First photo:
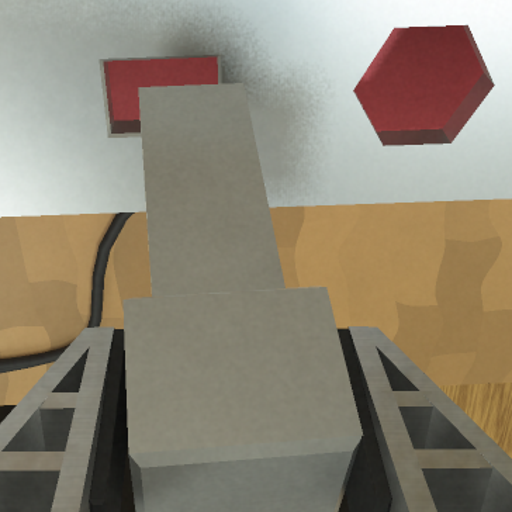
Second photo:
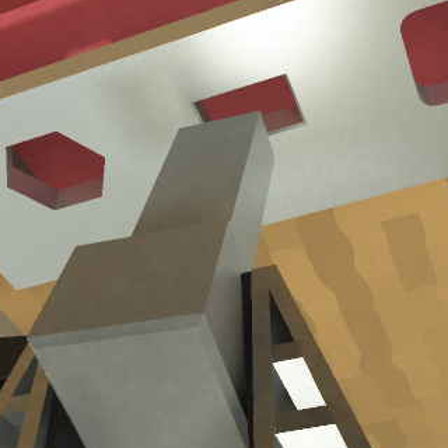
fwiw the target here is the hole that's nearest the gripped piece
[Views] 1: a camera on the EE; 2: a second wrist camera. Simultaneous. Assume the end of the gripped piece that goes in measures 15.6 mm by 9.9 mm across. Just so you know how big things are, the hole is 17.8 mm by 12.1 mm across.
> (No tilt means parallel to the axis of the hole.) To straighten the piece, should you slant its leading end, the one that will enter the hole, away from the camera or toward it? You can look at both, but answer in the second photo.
toward
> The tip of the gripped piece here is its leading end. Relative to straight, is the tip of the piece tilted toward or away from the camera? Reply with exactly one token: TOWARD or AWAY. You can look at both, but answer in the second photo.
AWAY
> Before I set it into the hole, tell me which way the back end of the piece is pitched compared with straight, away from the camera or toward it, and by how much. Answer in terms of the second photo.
Toward the camera by 14°
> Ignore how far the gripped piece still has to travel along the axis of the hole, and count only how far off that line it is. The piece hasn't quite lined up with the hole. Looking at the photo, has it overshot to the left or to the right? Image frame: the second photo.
It has overshot to the left.
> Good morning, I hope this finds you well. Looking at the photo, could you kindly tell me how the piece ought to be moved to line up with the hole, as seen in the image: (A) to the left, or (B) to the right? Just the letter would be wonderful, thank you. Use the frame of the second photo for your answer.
B
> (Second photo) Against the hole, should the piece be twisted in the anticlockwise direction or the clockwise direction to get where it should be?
anticlockwise
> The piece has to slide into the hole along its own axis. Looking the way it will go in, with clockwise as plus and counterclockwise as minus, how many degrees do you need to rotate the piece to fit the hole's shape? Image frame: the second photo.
-2°
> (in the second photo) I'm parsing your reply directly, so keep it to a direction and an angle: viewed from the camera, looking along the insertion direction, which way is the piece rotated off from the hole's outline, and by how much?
clockwise 2°
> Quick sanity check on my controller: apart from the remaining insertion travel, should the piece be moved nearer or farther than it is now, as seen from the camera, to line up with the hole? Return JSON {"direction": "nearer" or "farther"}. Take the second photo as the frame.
{"direction": "nearer"}
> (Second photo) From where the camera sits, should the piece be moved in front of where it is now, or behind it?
in front
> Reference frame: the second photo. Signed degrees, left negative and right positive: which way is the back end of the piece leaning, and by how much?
-9°
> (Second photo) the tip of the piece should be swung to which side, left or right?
left
